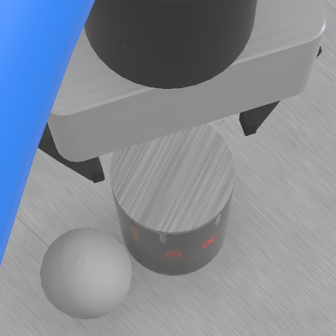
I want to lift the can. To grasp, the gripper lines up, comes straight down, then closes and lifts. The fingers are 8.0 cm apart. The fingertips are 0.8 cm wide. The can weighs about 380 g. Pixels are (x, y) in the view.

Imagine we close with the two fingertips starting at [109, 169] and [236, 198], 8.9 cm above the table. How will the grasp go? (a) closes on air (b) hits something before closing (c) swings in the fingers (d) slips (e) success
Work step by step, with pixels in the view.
Way in: clear.
The fingers overlap it by 2.1 cm from their tips.
Width at the pads: 7.3 cm
Once gripped, the pads press on it head-on.
Weight: about 380 g
Center of mass: [173, 200], 0.1 cm horizontally from the middle of where it's gripped
The pads can hold that.
Answer: e
